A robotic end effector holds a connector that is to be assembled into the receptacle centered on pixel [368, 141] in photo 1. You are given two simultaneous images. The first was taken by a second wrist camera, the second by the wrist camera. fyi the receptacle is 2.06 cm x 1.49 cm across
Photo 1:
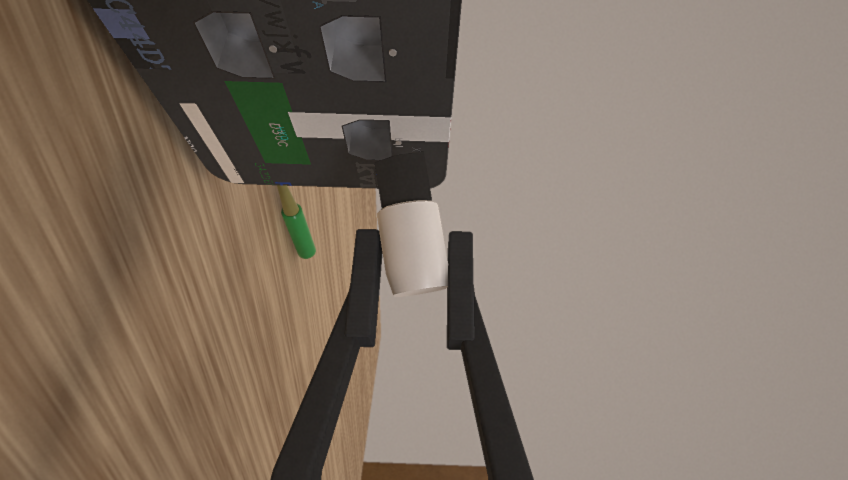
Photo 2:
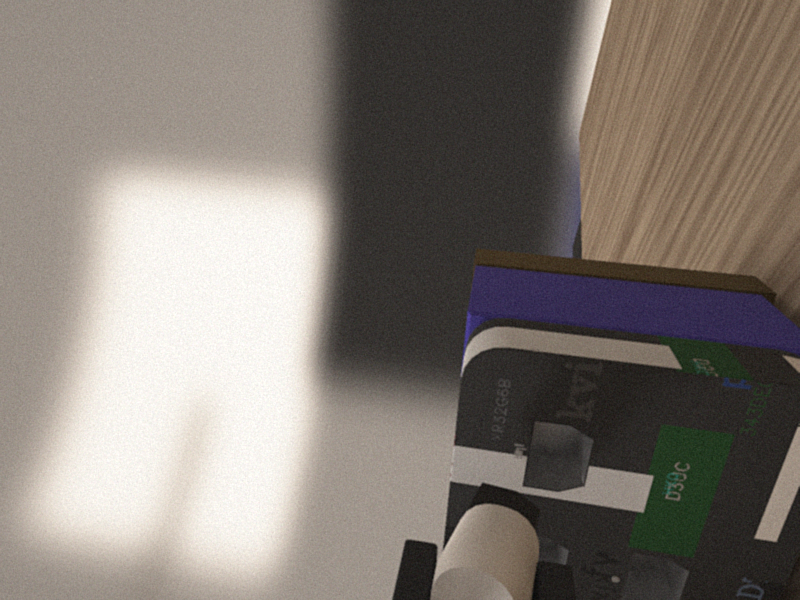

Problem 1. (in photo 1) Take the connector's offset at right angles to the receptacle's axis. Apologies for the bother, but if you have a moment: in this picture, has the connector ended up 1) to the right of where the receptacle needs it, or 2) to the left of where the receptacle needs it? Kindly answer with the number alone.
1

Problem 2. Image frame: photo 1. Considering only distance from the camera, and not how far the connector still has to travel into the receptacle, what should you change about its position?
Move it farther from the camera

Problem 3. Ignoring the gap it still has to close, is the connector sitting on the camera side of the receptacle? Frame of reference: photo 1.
Yes

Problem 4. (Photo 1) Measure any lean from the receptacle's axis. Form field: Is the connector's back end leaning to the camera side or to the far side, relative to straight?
The back end leans 14.9° to the far side.

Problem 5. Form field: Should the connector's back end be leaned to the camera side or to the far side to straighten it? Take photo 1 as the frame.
The back end should be leaned 14.9° to the camera side.

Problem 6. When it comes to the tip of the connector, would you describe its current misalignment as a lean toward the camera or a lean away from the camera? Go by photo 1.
Toward

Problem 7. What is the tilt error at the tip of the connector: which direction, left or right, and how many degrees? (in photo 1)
Left, 13.4°

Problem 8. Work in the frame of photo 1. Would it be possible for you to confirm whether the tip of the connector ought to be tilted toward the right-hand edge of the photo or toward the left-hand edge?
It ought to be tilted toward the right-hand edge.
